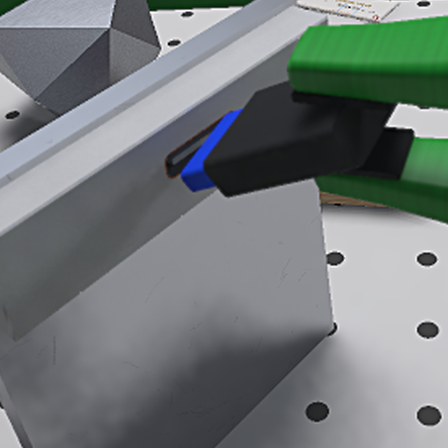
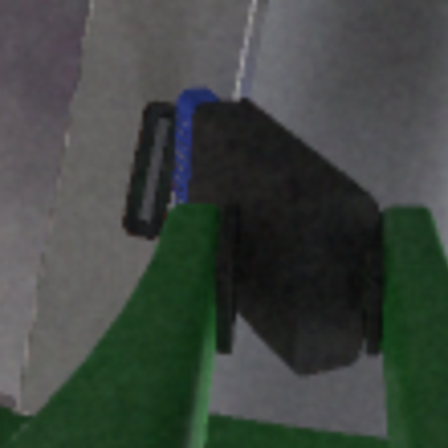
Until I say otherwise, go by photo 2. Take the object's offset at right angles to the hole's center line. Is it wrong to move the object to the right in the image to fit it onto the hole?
Yes
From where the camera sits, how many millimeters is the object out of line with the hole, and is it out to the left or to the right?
6 mm, to the right
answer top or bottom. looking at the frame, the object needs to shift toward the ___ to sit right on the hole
bottom
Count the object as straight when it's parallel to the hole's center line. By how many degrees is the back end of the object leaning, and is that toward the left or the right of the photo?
25.8°, toward the right.
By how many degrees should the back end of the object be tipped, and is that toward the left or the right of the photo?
25.8°, toward the left.
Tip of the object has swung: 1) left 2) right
1
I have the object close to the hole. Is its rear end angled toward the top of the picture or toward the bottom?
Bottom
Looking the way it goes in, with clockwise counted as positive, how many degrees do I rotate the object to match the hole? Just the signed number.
+9.7
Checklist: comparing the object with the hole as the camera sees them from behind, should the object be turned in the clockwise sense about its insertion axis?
Yes
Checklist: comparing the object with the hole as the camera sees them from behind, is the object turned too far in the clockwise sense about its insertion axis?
No
